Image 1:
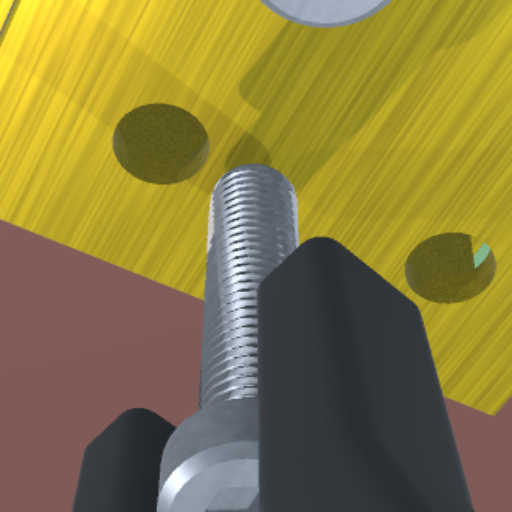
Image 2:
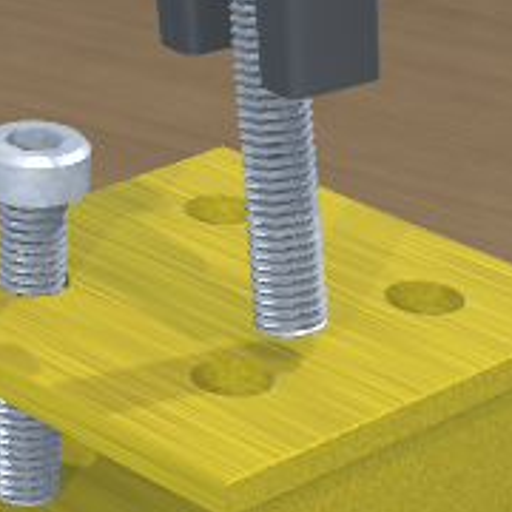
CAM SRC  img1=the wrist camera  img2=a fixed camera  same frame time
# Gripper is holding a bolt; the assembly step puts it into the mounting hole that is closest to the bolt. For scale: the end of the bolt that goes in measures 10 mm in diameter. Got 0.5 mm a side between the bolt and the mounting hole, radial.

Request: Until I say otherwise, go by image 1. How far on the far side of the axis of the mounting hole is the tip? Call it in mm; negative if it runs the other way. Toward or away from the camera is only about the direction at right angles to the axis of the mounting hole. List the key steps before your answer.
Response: Image 1: tip at (253,200), mounting hole at (160,144)
Image 2: tip at (290,324), mounting hole at (232,377)
Let g be the gap along the axis, d the offset away from image 1's camera, and s the offset to the right in image 1
s ≈ 11.0 mm
In image 1 it looks 4.8 mm out along the axis: 0.56 g + 0.83 d - 0.05 s = 4.8
In image 2 it looks 7.7 mm out along the axis: 0.89 g - 0.15 d + 0.43 s = 7.7
Solving: g = 4.0 mm, d = 3.8 mm
=> 3.8
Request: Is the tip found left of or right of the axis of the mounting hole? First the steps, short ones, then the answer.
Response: Tip at (253,200), mounting hole at (160,144)
Gap along the axis ≈ 4.0 mm
Pushed straight in, it lands at (254,180)
Its miss has a component of 95.9 px right
Scale that way ≈ 8.72 px/mm
Offset = 95.9 / 8.72 = 11.0 mm
=> right
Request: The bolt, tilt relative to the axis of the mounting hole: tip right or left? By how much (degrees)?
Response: 0°
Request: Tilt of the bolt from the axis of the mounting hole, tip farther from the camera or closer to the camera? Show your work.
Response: If it were straight, the bolt would be seen about 36° from end-on
It's seen about 28° from end-on
Its tail end leans 36 - 28 = 8° closer to the camera, so its tip points farther from the camera
=> farther
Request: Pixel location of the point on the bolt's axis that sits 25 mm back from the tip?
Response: (252,320)
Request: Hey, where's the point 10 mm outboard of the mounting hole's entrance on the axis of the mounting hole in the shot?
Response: (154,196)
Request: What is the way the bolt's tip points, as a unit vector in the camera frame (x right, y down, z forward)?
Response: [0.01, -0.55, 0.83]
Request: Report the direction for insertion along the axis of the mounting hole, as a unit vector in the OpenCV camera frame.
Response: [0.02, -0.66, 0.76]
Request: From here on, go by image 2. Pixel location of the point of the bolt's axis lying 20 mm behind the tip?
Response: (280,183)
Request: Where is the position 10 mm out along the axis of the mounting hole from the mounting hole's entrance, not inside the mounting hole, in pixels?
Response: (236,309)
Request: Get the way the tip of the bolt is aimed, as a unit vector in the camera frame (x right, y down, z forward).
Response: [0.12, 0.96, 0.27]
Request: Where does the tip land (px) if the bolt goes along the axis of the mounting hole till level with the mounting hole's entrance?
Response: (289,351)
